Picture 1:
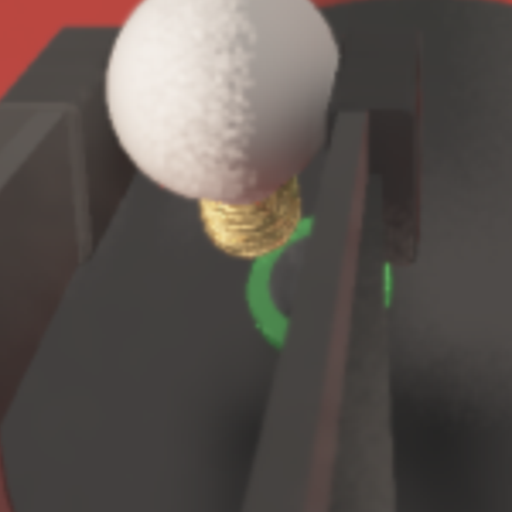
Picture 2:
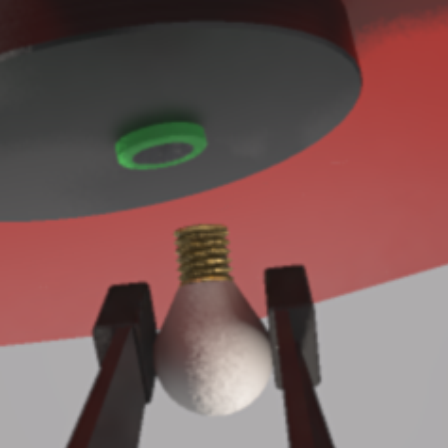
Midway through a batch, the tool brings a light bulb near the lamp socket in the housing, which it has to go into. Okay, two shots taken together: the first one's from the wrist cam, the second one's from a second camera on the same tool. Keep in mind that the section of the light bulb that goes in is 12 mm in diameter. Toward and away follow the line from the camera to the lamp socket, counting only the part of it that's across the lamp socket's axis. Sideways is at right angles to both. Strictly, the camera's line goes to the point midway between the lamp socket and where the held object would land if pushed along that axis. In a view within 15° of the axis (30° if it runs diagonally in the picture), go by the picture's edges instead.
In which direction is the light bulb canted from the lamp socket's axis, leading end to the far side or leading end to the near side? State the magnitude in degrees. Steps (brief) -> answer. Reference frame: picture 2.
If it were straight, the light bulb would be seen about 78° from end-on
It's seen about 79° from end-on
Its tail end leans 79 - 78 = 1° to the far side, so its leading end points to the near side
So: Near side, 1°

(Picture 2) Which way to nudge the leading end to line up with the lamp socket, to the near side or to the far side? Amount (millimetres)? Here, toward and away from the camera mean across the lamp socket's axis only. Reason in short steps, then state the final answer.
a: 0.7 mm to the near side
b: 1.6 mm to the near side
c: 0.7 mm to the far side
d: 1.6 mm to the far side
Picture 2: leading end at (200, 229), lamp socket at (163, 154)
Picture 1: leading end at (253, 216), lamp socket at (317, 277)
Let g be the gap along the axis, d the offset away from picture 2's camera, and s the offset to the right in picture 2
s ≈ 4.4 mm
In picture 2 it looks 16.8 mm out along the axis: 0.95 g + 0.31 d = 16.8
In picture 1 it looks 9.8 mm out along the axis: 0.51 g + 0.76 d + 0.39 s = 9.8
Solving: g = 18.2 mm, d = -1.6 mm
So: d

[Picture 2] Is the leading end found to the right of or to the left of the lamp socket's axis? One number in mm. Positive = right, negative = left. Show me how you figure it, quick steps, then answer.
Leading end at (200, 229), lamp socket at (163, 154)
Gap along the axis ≈ 18.2 mm
Pushed straight in, it lands at (182, 147)
Its miss has a component of 20.4 px right
Scale that way ≈ 4.68 px/mm
Offset = 20.4 / 4.68 = 4.4 mm
So: 4.4

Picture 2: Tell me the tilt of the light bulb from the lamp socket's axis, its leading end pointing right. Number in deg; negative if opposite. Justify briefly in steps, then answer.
Leading end at (200, 229)
30 mm back along its center line: (215, 370)
If it were straight, that would be at (231, 368)
The difference has a component of 16.4 px left
At about 4.83 px/mm, that's 16.4 / 4.83 = 3.4 mm
Its tail end leans asin(3.4 / 30) = 7° that way, so its leading end points right
So: 7
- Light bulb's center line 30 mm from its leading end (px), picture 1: (222, 64)
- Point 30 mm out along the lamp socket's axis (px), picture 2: (192, 288)
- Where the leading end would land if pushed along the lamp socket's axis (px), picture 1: (284, 287)

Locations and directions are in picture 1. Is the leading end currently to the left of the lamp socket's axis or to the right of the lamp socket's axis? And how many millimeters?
Left, 4.6 mm

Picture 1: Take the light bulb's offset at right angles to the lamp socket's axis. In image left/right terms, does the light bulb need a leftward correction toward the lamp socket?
No
